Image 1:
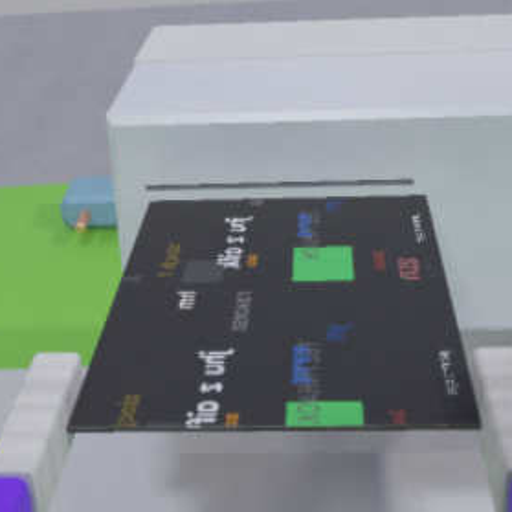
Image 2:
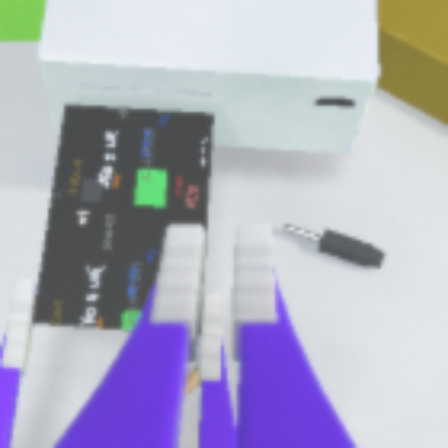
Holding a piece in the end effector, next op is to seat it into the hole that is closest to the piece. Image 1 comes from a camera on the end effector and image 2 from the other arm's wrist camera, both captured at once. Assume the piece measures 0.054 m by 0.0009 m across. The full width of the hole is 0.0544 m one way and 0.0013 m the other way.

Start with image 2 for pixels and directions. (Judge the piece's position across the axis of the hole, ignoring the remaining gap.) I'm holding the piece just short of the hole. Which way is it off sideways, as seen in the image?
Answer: Right.
